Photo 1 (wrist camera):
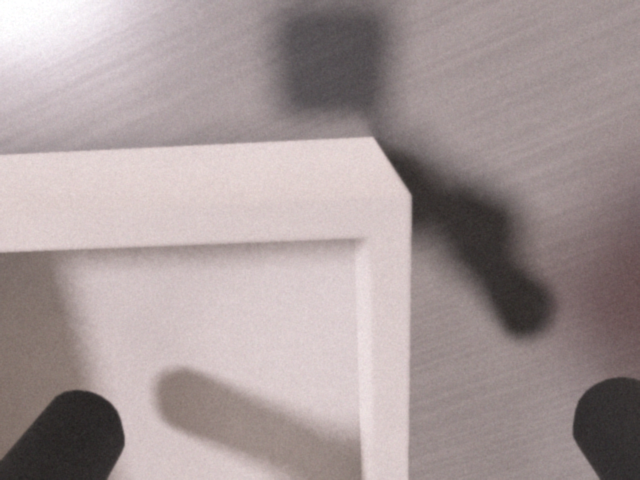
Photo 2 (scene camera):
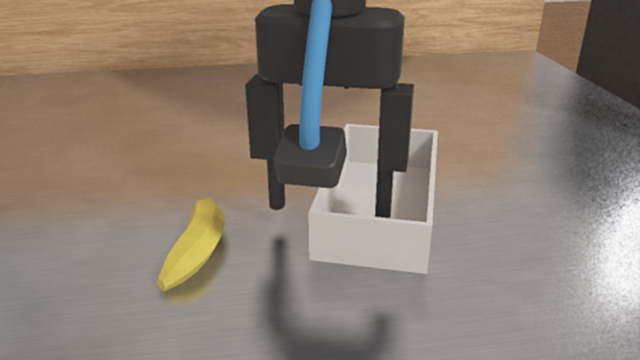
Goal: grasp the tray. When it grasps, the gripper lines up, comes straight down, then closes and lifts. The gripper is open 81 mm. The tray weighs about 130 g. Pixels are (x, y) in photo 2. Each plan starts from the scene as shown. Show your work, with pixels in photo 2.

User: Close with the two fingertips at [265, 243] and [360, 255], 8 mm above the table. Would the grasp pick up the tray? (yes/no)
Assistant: Way in: a finger hits the tray at [362, 219].
Answer: no

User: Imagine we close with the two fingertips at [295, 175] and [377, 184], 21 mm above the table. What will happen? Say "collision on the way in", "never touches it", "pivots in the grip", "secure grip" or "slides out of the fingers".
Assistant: Way in: clear.
The fingers overlap it by 25 mm from their tips.
Width at the pads: 3 mm
Once gripped, the pads press on it head-on.
Weight: about 130 g
Center of mass: [380, 194], 47 mm horizontally from the middle of where it's gripped
The pads can hold that.
Answer: secure grip

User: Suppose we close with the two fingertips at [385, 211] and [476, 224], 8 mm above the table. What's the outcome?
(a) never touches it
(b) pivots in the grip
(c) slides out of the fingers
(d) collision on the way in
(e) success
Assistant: Way in: clear.
The fingers overlap it by 37 mm from their tips.
Width at the pads: 3 mm
Once gripped, the pads press on it about 5° from head-on.
Weight: about 130 g
Center of mass: [380, 194], 51 mm horizontally from the middle of where it's gripped
The pads can hold that.
Answer: e
